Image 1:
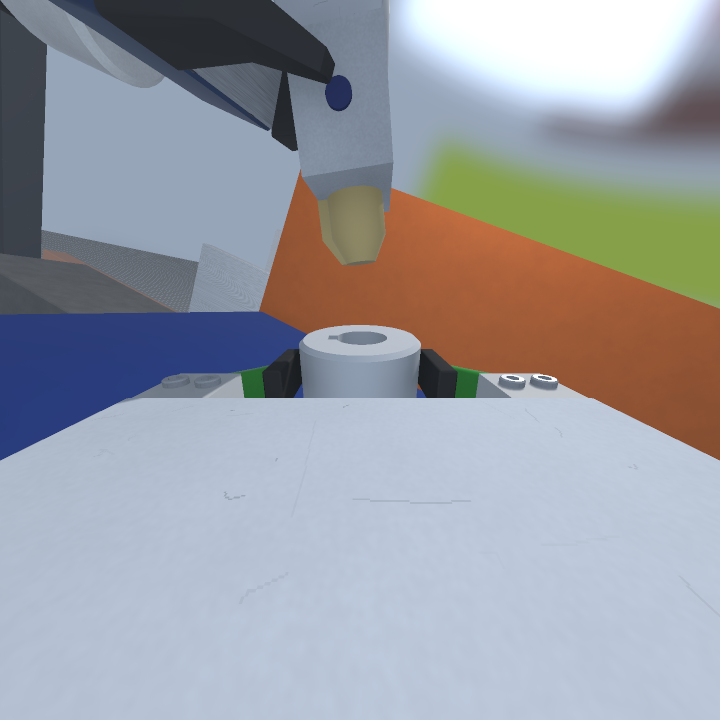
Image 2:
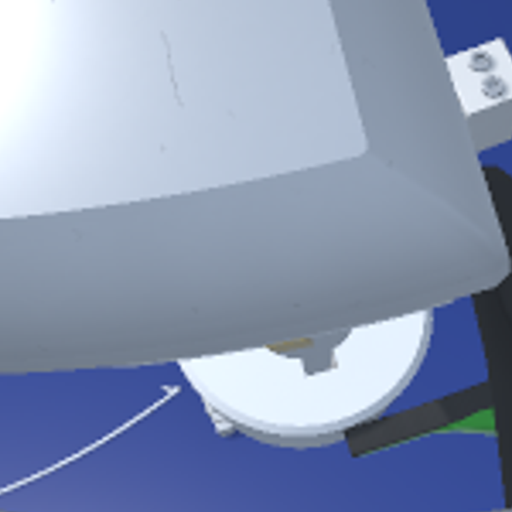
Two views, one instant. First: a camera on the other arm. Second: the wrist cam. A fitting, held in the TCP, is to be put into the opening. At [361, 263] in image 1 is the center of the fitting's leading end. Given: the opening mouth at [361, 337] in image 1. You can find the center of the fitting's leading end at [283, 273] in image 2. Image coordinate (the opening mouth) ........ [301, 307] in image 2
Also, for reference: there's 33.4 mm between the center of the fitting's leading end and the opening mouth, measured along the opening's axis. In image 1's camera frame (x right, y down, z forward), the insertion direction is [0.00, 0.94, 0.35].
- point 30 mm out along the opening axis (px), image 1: [361, 271]
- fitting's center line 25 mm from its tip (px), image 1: [355, 200]
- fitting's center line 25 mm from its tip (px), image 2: [268, 252]
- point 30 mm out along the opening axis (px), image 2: [301, 272]
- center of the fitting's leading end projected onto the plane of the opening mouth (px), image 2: [286, 312]
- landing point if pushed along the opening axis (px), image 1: [361, 335]
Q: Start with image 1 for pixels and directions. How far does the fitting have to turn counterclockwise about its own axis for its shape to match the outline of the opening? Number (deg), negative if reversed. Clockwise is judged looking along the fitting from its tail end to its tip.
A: 5
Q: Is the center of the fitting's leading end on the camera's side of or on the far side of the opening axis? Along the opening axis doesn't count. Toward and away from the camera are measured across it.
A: far side
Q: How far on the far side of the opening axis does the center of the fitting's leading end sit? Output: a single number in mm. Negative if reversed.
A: 3.4
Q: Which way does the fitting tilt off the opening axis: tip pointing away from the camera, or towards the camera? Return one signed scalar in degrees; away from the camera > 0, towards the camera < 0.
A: -6
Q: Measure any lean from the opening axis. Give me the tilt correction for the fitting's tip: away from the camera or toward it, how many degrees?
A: Away from the camera, 6°
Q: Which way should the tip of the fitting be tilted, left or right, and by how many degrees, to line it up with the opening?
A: Left, 6 degrees
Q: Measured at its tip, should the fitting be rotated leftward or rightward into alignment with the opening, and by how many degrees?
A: Leftward, 6°
